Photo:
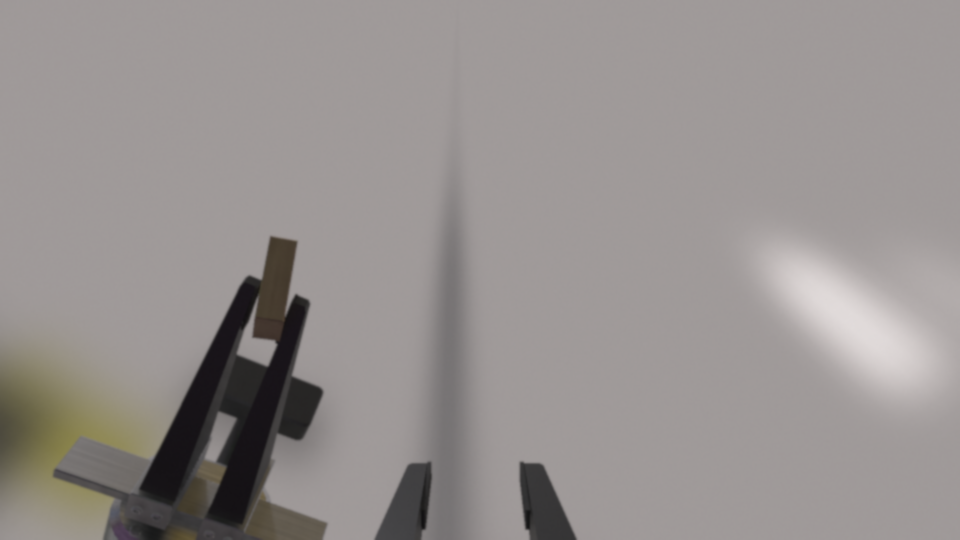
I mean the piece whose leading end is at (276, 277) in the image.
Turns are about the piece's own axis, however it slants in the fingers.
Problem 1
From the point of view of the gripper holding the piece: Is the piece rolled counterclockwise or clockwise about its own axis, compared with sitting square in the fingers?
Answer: clockwise

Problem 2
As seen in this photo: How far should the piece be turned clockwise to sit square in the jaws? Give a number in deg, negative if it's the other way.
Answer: +15
